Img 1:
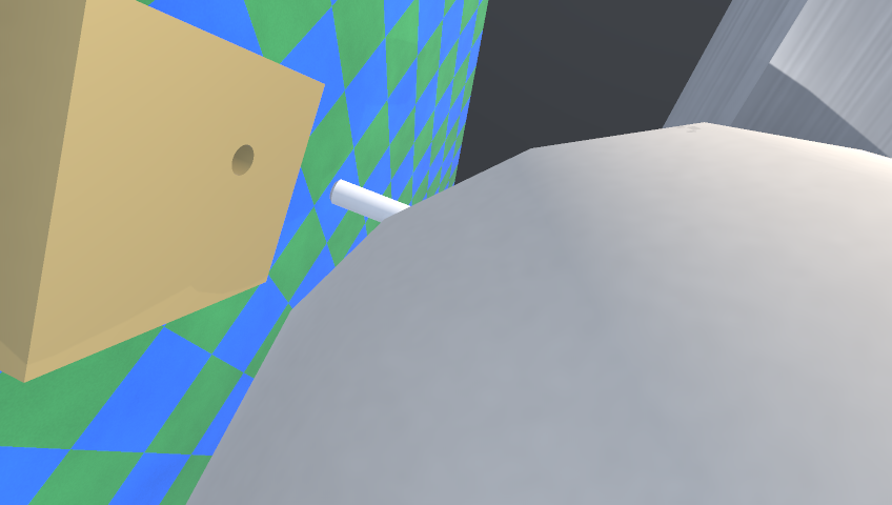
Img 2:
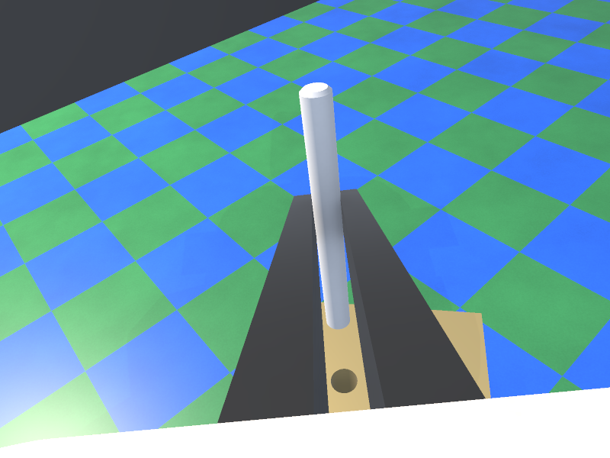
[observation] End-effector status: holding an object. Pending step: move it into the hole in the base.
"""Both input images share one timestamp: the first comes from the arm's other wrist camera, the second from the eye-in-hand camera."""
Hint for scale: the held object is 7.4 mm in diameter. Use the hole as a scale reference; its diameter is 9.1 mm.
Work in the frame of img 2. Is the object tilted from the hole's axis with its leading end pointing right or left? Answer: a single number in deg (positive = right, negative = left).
-1

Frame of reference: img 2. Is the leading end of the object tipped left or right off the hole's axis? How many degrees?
1° left

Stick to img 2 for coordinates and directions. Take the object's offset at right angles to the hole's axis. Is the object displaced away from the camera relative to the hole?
Yes

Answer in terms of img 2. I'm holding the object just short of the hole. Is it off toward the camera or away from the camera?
It's off away from the camera.

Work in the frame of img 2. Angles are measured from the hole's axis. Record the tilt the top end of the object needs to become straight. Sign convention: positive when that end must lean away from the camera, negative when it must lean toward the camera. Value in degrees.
-6°

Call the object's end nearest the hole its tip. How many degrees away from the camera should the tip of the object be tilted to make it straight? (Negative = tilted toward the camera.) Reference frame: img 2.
6°
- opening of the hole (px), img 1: (243, 160)
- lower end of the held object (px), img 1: (334, 190)
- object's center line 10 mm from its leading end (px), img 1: (366, 203)
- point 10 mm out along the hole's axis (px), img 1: (274, 173)
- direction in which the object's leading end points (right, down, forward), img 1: [-0.93, -0.36, 0.00]
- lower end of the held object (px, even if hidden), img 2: (338, 322)
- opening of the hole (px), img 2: (344, 380)
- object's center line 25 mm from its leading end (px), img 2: (332, 262)
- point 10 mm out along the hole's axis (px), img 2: (342, 365)
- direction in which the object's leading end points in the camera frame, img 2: [0.11, 0.79, 0.60]
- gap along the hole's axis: 25.5 mm
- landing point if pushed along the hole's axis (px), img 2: (343, 364)
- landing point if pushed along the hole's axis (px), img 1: (256, 157)
